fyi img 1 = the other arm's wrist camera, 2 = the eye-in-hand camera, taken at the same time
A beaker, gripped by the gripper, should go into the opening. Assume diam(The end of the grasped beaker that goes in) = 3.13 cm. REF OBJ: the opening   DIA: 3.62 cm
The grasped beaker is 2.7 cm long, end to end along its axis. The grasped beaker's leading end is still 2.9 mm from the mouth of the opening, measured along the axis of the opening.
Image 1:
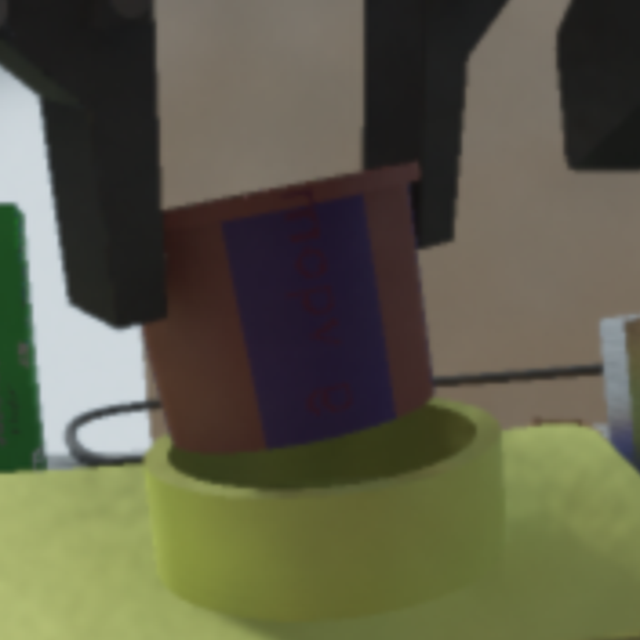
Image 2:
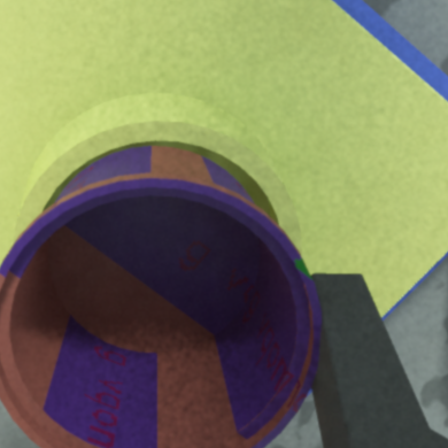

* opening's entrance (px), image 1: [321, 439]
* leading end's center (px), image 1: [302, 414]
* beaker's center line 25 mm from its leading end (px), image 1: [261, 205]
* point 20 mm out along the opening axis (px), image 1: [306, 271]
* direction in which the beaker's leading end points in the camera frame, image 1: [0.19, 0.98, 0.04]
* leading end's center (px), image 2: [154, 254]
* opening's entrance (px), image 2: [158, 259]
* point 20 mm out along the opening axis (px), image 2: [166, 333]
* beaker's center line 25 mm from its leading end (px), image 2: [154, 334]
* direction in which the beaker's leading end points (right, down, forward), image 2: [-0.03, -0.29, 0.96]
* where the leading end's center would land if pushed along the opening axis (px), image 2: [153, 245]
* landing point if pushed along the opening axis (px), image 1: [304, 438]
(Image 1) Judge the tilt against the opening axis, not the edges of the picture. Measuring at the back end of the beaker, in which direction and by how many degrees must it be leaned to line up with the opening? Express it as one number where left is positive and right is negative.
-5.7°
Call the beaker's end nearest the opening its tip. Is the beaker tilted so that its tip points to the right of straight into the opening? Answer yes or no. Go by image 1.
yes
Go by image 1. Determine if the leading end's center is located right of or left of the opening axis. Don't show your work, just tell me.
left
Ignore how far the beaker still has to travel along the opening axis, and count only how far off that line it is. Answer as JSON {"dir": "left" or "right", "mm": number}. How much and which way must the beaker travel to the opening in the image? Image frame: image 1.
{"dir": "right", "mm": 1.9}
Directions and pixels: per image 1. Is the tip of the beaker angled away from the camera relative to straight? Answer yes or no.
no
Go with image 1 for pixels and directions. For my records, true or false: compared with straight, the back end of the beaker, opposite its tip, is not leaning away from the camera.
False
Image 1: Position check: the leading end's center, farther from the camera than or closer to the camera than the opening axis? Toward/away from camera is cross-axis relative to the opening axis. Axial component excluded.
farther
